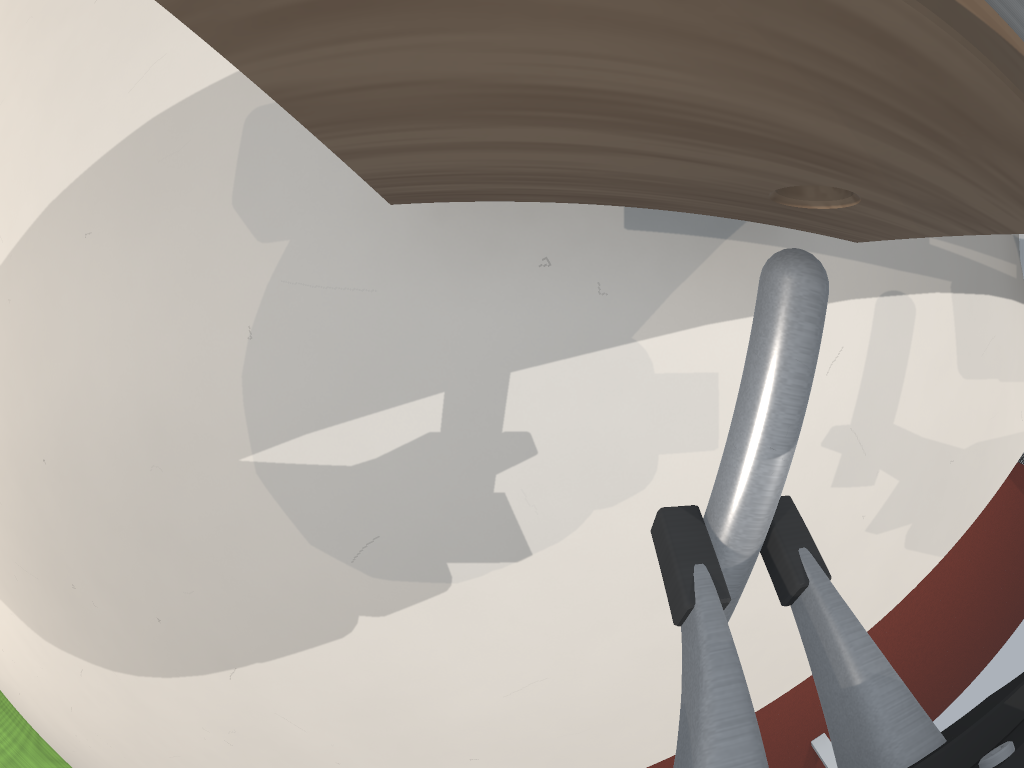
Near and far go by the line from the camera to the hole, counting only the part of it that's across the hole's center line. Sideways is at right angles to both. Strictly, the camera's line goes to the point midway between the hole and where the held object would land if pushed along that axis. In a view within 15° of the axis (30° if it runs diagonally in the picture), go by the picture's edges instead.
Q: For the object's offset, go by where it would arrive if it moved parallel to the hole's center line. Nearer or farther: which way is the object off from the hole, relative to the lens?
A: Farther
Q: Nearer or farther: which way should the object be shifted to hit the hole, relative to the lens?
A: Nearer
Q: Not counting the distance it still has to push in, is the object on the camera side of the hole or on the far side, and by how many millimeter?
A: On the far side, 3.8 mm.
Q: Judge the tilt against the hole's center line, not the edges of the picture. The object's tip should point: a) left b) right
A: a
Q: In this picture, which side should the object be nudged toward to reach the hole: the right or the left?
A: It should be nudged toward the right.
